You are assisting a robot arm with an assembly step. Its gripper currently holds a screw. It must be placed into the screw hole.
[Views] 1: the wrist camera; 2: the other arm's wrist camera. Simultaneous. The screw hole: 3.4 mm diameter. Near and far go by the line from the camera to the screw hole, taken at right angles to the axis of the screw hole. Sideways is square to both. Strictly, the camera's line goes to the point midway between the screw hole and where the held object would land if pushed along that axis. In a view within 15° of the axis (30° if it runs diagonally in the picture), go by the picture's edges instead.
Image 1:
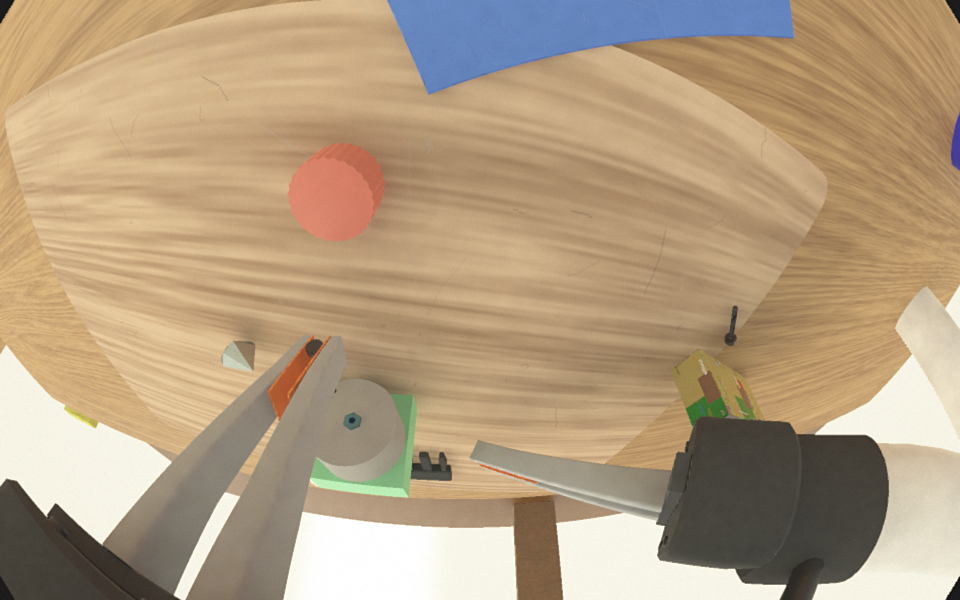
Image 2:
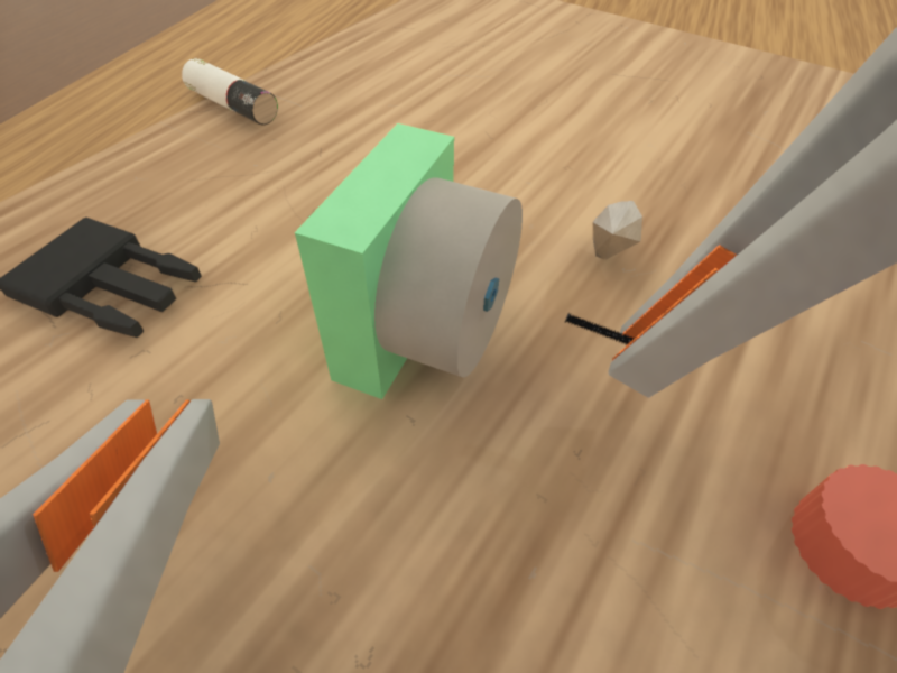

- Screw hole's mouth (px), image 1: (351, 420)
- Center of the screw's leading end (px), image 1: (333, 391)
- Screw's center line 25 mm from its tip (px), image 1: (316, 350)
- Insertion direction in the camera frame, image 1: [0.00, 0.74, 0.67]
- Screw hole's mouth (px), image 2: (493, 295)
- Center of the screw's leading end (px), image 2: (566, 317)
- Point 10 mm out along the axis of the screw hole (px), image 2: (531, 306)
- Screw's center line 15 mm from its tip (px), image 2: (623, 339)
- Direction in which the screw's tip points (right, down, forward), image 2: [-0.91, -0.36, 0.21]
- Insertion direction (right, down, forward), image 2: [-0.92, -0.31, 0.24]
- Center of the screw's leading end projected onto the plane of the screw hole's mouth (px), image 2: (497, 296)
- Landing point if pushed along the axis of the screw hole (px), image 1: (346, 412)

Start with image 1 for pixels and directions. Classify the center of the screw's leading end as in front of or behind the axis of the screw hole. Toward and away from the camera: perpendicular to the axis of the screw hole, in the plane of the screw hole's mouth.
Behind

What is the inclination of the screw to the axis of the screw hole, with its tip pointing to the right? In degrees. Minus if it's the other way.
-3

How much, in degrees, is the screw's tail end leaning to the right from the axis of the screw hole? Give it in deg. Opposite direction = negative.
3
